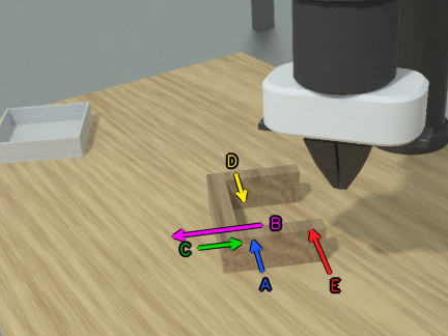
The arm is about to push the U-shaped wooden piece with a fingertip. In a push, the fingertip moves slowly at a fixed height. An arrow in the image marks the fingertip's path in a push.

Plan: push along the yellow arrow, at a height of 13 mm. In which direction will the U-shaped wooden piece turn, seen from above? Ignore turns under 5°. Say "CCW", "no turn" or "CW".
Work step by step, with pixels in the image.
The push goes from (236, 174) to (243, 200).
In the image, it goes mostly down.
The center of mass is at (249, 216).
The push's line passes through the center of mass.
Pushing down, through the center of mass, slides it with almost no turn.
Answer: no turn
